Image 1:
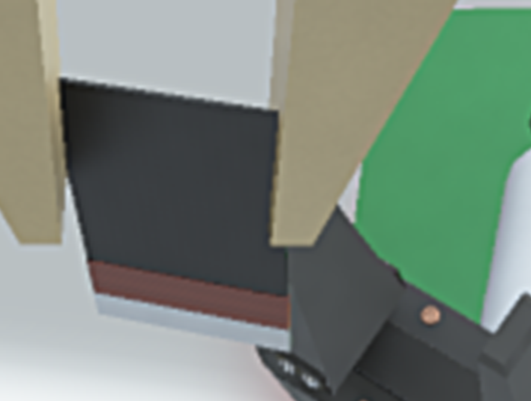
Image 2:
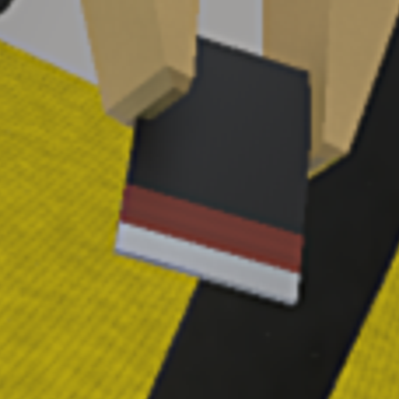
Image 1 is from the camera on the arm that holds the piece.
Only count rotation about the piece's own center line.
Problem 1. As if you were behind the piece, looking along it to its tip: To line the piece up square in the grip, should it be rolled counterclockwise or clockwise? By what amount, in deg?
Counterclockwise, 18 deg
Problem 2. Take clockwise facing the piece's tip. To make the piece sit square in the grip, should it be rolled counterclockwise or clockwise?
Clockwise
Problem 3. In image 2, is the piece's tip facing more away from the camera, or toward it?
Toward
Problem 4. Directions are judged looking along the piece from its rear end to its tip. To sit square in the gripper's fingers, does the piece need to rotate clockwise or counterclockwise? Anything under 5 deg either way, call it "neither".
Counterclockwise
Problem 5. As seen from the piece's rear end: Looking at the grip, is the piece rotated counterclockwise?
No
